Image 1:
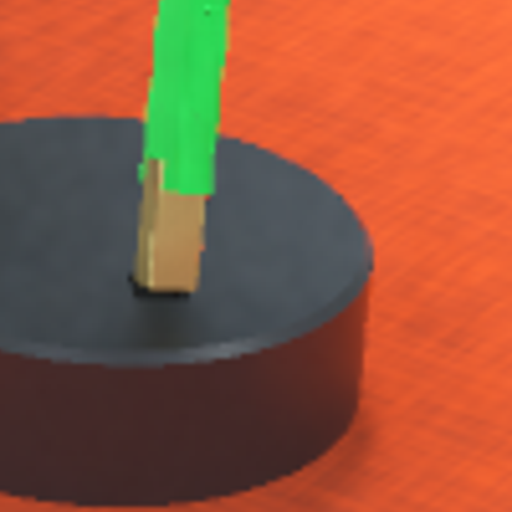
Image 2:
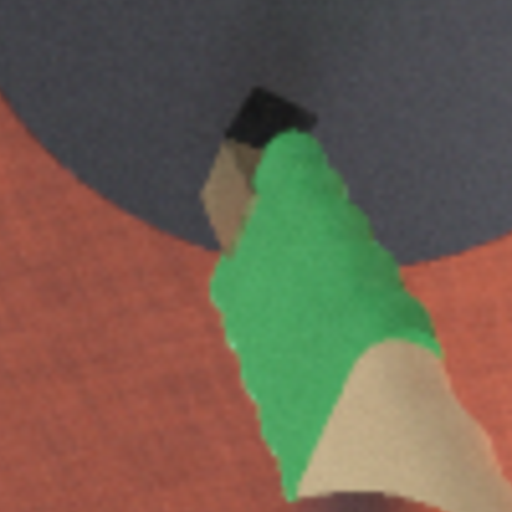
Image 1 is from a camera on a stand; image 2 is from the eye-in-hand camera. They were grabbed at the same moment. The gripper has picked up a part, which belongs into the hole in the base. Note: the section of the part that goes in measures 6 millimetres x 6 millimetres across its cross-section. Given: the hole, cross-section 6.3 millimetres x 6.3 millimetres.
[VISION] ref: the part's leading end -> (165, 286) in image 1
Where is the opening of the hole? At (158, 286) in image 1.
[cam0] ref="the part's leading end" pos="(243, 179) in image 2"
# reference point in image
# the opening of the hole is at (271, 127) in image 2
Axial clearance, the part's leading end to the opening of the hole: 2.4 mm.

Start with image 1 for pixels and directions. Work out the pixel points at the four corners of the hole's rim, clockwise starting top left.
(126, 274), (180, 272), (190, 298), (136, 300)
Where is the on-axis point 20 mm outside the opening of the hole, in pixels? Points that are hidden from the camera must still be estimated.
(169, 129)
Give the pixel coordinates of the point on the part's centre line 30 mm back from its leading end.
(192, 22)
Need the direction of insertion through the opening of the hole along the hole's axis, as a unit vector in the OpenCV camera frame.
[-0.04, 0.86, 0.50]
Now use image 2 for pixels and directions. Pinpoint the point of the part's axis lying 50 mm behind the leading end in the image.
(376, 448)
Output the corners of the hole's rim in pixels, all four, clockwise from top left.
(255, 84), (320, 117), (286, 169), (222, 137)
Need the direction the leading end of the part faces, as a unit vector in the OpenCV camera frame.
[-0.22, -0.45, 0.87]
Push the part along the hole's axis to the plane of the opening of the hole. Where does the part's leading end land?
(245, 163)
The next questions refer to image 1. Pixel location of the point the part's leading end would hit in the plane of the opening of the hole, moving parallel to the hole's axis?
(164, 305)
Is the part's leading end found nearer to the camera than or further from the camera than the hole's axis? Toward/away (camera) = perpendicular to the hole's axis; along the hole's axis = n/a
nearer
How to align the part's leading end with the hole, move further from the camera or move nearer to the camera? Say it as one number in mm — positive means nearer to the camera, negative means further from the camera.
-4.4
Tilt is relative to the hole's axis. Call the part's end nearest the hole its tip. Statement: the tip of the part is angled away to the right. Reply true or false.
false
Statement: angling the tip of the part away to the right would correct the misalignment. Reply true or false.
true
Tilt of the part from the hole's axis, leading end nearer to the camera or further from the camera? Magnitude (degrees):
nearer, 22°
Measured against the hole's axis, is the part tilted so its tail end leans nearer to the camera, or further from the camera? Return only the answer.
further
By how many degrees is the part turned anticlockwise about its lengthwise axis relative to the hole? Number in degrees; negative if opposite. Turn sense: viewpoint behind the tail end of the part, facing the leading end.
4
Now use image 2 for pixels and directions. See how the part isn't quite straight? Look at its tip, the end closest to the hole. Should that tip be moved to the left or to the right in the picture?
Right
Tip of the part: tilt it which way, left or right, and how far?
13° to the right
